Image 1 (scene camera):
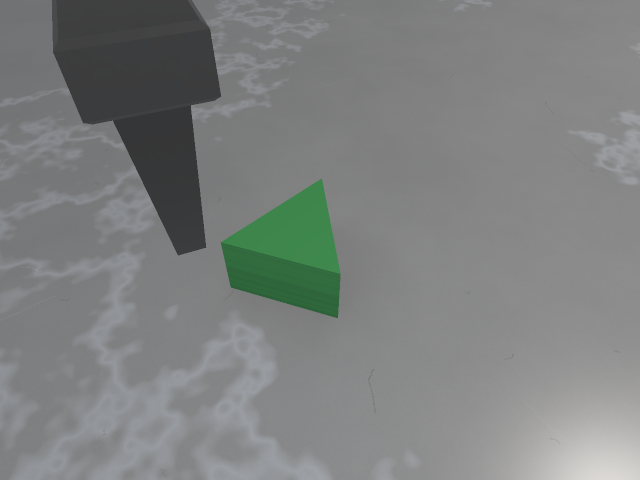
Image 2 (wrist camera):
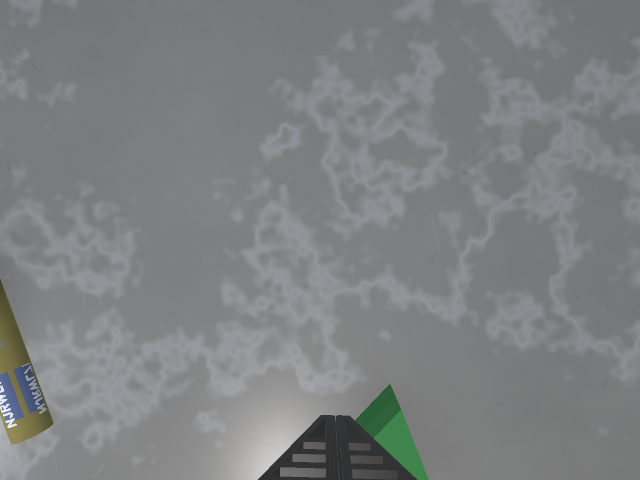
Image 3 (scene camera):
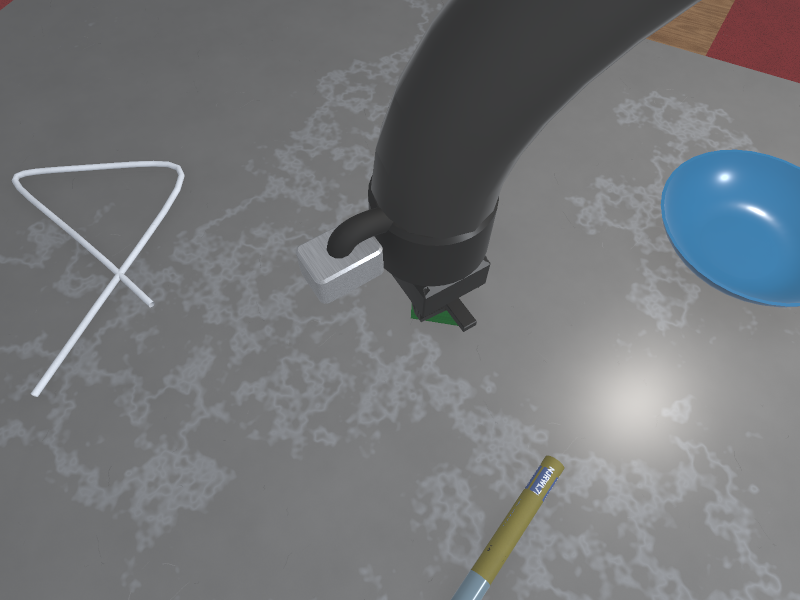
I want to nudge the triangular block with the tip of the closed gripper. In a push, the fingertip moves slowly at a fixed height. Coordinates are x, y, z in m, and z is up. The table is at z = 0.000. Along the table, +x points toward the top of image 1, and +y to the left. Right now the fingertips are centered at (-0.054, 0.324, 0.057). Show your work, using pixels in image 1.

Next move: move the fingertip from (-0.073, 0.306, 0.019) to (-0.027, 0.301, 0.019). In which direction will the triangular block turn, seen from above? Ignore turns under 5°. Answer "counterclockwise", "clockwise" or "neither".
Center of mass: (296, 251)
Path: (266, 384) to (291, 260)
The line of the push goes through the center of mass.
That leaves almost no lever to turn it.
Answer: neither
